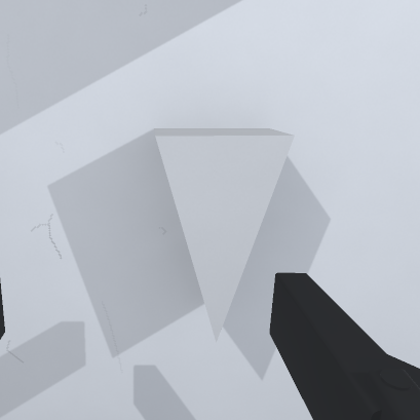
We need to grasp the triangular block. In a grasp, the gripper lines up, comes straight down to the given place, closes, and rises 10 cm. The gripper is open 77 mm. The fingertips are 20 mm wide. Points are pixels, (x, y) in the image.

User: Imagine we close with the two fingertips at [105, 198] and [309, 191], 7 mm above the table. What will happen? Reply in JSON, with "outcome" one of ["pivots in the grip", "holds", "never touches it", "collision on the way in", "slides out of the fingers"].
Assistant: {"outcome": "holds"}
